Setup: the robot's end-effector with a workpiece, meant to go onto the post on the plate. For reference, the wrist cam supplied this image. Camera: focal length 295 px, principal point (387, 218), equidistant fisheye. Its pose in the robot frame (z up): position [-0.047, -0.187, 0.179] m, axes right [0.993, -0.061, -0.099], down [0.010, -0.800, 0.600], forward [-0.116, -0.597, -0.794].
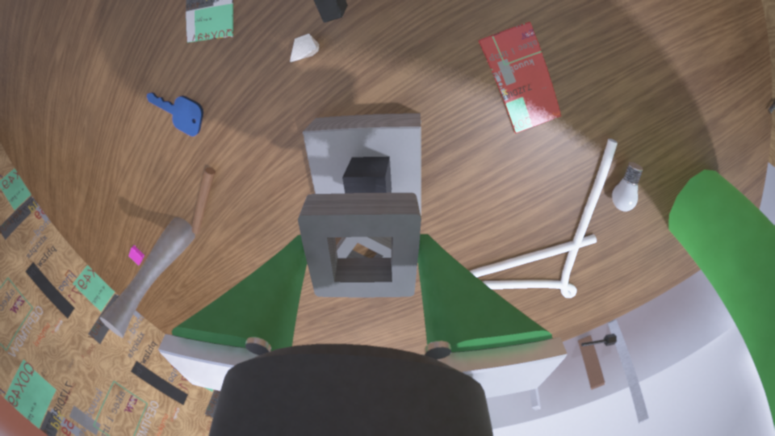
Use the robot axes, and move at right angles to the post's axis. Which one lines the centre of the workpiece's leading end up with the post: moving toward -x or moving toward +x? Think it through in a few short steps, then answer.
Move to the right ≈ -3.6 mm, along [0.95, -0.32, 0.00]
Move further from the camera ≈ 4.8 mm, along [-0.32, -0.95, 0.00]
x: -3.6 × 0.95 + 4.8 × -0.32 = -5.0 mm
Final answer: -x

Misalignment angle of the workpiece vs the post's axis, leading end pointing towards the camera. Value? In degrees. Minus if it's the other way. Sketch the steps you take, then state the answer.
Leading end at (363, 237)
10 mm back along its center line: (361, 254)
If it were straight, that would be at (358, 255)
The difference has a component of 1.3 px nearer to the camera
At about 1.98 px/mm, that's 1.3 / 1.98 = 0.7 mm
Its back end leans asin(0.7 / 10) = 4° that way, so its leading end points further from the camera
Final answer: -4

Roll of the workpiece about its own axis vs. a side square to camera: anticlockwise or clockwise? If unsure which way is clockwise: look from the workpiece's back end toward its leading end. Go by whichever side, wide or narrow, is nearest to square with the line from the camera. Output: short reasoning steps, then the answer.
Across its leading end, its midline runs from (313, 237) to (414, 236)
Square to the camera, that would run from (312, 233) to (413, 240)
So it's rolled about 6° anticlockwise
Final answer: Anticlockwise

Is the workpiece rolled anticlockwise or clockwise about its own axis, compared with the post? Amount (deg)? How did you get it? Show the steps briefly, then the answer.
Across its leading end, its midline runs from (313, 237) to (414, 236)
Matched to the post, that would run from (313, 239) to (414, 233)
So it's rolled about 3° clockwise
Final answer: Clockwise, 3 degrees

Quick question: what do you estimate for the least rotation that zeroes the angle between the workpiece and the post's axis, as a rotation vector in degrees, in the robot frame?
[2, -7, 0]

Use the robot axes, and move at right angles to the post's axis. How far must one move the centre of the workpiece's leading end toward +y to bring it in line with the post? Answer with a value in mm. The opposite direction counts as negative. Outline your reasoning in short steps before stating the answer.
Move to the right ≈ -3.6 mm, along [0.95, -0.32, 0.00]
Move further from the camera ≈ 4.8 mm, along [-0.32, -0.95, 0.00]
y: -3.6 × -0.32 + 4.8 × -0.95 = -3.4 mm
Final answer: -3.4

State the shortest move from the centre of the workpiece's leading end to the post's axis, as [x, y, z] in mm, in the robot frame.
[-4.9, -3.4, 0.0]

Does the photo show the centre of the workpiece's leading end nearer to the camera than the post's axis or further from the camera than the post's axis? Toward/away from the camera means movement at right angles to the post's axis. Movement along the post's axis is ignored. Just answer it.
Nearer

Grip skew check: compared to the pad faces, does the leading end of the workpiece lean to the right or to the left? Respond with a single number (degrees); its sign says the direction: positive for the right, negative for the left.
0

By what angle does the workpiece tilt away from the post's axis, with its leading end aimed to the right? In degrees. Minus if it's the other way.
-6
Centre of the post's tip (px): (365, 195)
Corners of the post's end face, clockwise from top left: (342, 177), (385, 176), (387, 212), (347, 212)
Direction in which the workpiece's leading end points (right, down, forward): [-0.02, -0.57, 0.82]
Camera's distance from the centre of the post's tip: 14.2 cm
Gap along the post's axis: 34.4 mm
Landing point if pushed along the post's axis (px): (375, 189)
